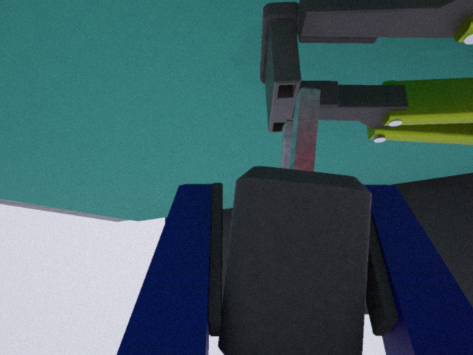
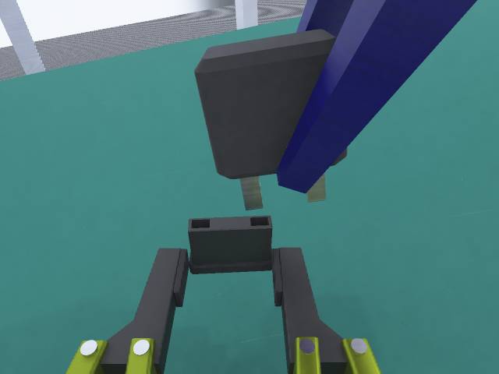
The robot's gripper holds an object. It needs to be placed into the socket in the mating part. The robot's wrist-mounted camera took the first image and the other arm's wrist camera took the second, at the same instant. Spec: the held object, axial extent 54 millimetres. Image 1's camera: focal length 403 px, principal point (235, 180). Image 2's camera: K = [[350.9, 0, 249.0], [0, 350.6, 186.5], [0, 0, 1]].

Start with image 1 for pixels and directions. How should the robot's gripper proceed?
Tilt the object's rear end 10 degrees right and 7 degrees closer to the camera, pivoting on its tip. Turn it 3 degrees counterclockwise, as seen from its rear end. Move the object 4.2 mm left and 19.4 mm farther from the camera. Then push it straight in.
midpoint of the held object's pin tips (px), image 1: (298, 109)
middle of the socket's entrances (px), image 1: (282, 110)
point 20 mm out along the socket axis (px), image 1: (288, 176)
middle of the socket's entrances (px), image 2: (230, 222)
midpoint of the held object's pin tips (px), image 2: (285, 203)
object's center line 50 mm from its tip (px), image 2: (267, 57)
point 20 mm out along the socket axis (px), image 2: (228, 180)
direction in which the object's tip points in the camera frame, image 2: [0.15, 0.85, 0.50]
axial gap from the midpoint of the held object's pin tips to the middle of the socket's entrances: 9.9 mm
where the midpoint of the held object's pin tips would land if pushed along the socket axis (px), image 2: (283, 223)
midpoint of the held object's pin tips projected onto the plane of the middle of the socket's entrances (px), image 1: (295, 72)

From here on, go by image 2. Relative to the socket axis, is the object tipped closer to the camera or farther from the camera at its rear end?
farther
